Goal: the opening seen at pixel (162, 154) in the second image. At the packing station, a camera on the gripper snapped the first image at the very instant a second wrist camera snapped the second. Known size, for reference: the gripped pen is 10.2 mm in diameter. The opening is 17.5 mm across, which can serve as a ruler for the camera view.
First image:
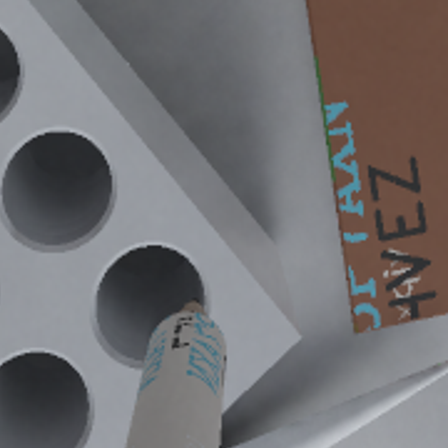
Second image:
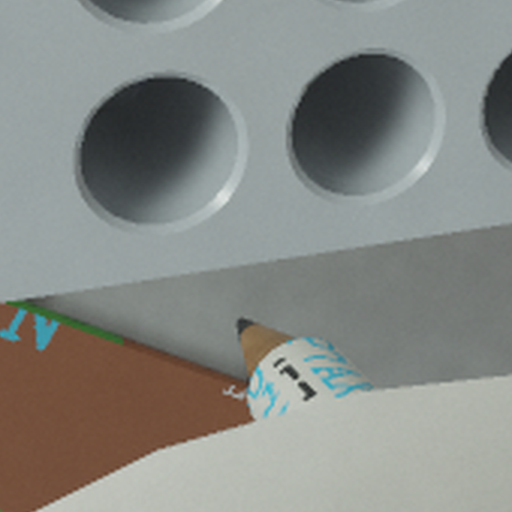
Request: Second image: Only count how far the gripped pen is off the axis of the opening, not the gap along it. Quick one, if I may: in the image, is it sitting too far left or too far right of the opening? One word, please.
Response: right

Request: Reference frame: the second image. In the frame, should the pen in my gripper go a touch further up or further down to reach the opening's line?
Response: up

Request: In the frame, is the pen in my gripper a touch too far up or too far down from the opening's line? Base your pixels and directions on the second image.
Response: down

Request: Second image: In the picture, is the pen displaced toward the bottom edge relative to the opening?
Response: Yes

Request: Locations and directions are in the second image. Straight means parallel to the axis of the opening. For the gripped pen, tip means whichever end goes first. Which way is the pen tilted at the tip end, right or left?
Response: Left

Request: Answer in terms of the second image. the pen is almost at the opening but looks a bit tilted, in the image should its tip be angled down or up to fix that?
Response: its tip should be angled up.
